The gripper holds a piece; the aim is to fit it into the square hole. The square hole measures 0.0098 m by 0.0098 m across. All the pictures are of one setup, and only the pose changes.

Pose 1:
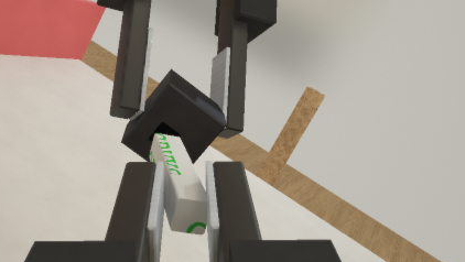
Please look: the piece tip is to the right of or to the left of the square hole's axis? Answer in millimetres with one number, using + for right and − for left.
0.6

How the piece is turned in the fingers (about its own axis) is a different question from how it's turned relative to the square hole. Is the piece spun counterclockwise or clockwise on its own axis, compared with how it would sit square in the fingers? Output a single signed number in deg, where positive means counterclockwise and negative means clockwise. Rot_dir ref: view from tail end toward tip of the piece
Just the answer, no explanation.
-14.8

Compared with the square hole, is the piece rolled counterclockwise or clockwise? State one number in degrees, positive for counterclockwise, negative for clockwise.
24.2

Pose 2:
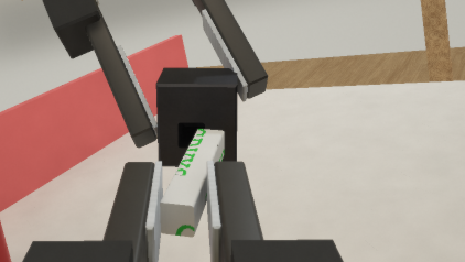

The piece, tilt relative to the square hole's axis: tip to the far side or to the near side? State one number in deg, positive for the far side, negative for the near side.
-3.9

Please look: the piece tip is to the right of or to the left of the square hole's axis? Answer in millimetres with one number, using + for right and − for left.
7.1

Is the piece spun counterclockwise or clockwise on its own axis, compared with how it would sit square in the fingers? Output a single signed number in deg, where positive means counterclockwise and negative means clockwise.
0.5

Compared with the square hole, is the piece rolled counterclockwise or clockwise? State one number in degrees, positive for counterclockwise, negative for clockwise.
0.0

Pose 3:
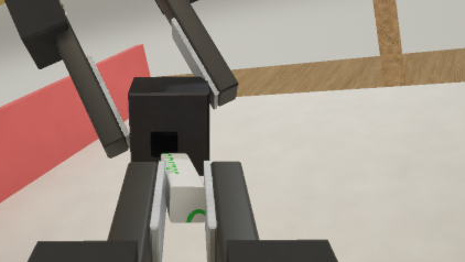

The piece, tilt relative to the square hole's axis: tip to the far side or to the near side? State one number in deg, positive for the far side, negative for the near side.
12.6

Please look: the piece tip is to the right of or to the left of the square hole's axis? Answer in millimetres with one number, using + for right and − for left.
4.2

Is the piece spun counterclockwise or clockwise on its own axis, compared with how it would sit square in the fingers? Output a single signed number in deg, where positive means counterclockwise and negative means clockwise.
-2.7

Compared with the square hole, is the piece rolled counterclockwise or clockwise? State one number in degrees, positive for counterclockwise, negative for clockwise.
-3.3

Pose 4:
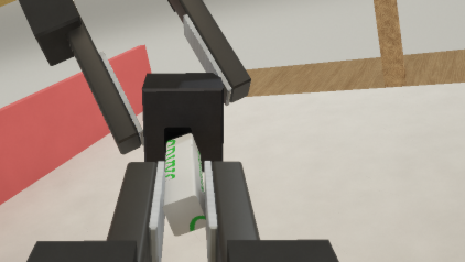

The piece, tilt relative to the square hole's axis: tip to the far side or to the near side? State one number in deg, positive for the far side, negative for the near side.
1.2

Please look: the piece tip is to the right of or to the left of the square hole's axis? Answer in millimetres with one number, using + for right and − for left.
2.1

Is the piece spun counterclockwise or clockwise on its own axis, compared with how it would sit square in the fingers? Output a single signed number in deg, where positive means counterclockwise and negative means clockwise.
19.8

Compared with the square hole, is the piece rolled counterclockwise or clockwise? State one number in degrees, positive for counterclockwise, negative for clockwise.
19.8

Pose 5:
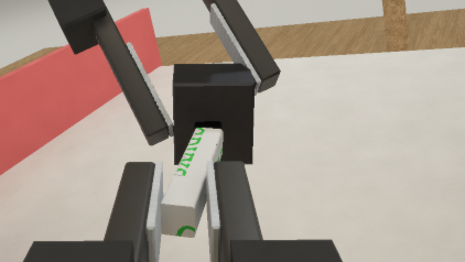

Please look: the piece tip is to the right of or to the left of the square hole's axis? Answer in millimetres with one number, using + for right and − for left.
0.2

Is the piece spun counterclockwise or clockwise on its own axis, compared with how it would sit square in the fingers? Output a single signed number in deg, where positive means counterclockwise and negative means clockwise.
0.0

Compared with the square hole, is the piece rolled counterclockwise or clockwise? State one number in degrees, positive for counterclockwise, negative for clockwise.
0.0

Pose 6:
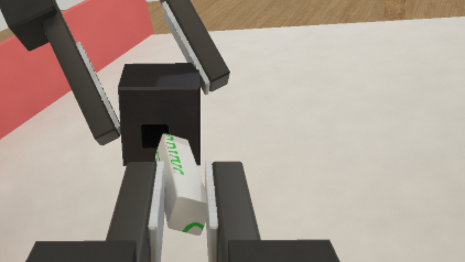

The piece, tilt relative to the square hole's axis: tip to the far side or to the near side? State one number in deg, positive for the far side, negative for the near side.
9.6

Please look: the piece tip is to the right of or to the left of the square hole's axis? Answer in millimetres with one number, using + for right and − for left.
6.2

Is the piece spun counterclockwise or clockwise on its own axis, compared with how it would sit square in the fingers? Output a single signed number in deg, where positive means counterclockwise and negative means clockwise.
-19.7

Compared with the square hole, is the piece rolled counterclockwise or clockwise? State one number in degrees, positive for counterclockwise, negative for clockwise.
-20.3
